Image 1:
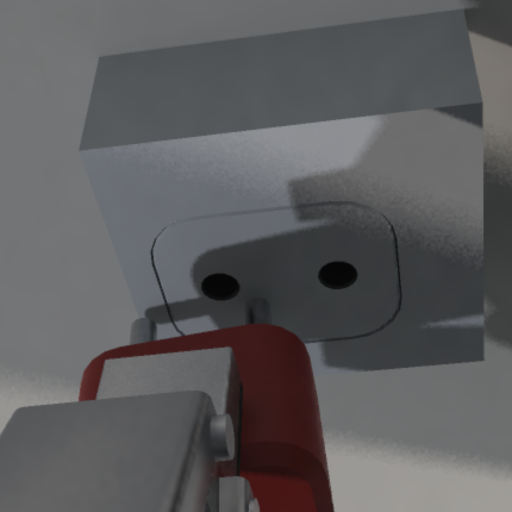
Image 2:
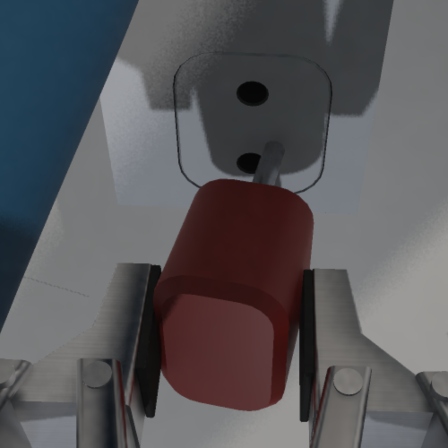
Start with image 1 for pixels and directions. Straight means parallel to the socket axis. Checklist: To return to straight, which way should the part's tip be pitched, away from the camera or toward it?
The tip should be pitched 12° toward the camera.
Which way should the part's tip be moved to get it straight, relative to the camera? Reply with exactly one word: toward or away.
toward
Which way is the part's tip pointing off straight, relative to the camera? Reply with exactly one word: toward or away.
away
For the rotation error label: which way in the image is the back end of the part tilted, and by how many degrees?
Right, 3°
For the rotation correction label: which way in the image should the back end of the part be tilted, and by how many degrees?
Left, 3°
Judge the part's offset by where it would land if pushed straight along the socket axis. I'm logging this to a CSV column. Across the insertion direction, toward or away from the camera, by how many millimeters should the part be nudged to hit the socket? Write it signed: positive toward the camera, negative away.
7.6
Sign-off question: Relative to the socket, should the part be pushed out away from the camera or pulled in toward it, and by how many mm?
In toward the camera, 7.6 mm
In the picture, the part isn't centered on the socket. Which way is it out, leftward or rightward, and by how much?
Leftward, 12.4 mm
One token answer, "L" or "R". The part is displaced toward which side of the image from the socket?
L
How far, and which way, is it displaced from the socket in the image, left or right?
12.4 mm left
